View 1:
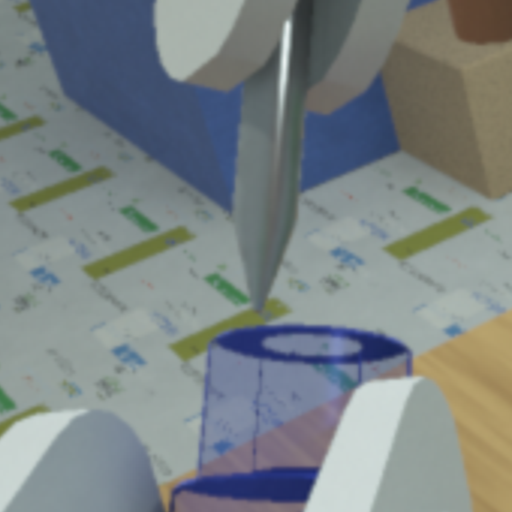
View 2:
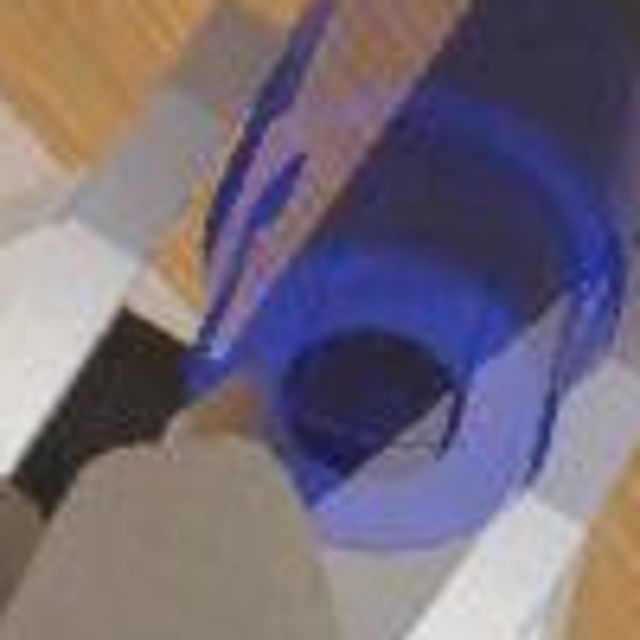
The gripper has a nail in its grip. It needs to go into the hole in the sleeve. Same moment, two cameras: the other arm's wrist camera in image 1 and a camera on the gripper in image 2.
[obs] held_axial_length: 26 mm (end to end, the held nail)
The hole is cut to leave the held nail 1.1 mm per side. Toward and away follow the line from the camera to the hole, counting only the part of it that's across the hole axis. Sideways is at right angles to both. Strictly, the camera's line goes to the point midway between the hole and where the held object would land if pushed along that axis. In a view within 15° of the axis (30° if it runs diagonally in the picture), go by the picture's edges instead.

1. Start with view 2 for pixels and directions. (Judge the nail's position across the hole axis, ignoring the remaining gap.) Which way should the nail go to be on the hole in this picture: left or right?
right
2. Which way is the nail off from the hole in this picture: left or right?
left
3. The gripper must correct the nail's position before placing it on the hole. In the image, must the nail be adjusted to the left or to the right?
To the right
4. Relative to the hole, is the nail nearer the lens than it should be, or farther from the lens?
Nearer
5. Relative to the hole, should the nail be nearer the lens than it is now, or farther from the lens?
Farther
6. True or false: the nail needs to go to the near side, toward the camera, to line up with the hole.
False
